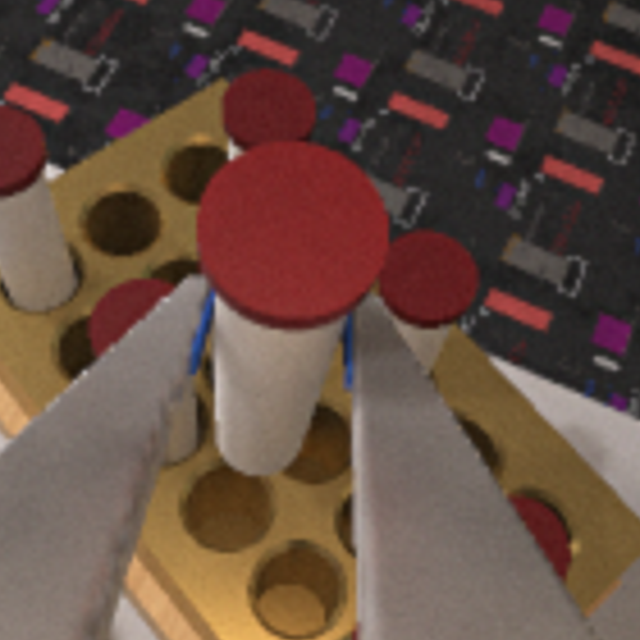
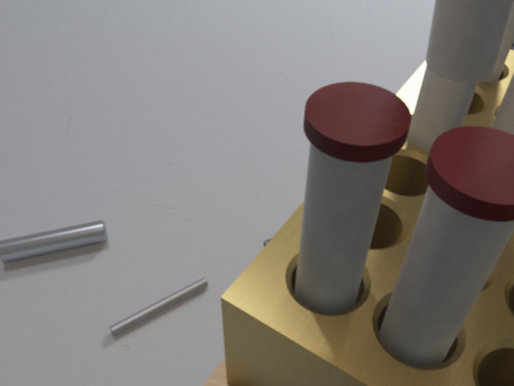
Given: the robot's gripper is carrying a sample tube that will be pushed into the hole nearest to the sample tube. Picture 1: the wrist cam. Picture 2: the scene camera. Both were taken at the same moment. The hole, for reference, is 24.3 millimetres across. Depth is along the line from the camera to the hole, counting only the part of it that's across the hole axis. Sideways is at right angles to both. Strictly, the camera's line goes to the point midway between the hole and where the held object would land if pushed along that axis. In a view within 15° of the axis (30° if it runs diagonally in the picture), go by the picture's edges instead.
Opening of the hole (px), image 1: (228, 504)
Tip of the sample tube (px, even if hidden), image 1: (259, 433)
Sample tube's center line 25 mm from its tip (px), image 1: (263, 408)
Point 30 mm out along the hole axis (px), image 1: (227, 473)
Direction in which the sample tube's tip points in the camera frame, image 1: [-0.13, 0.31, 0.94]
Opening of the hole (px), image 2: (404, 171)
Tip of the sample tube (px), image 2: (459, 64)
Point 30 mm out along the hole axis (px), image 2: (422, 110)
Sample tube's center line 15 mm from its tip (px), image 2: (468, 21)
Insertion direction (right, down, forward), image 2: [-0.01, 0.70, 0.71]
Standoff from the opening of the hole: 53 mm
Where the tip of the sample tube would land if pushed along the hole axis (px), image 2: (421, 183)
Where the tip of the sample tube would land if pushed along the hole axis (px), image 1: (255, 494)
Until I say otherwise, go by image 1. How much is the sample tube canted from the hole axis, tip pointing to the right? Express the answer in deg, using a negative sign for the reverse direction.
-1
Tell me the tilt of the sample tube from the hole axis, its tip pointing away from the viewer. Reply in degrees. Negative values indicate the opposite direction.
6
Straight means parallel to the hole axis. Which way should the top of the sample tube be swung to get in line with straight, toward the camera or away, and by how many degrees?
Away from the camera, 6°
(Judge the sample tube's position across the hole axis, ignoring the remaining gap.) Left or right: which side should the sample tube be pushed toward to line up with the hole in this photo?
left
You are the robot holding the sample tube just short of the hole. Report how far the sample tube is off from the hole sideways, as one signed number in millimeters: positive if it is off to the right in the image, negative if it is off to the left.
+8 mm
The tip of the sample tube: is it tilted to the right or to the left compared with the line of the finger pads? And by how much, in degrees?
Left, 2°
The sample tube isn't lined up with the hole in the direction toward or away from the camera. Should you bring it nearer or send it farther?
Nearer
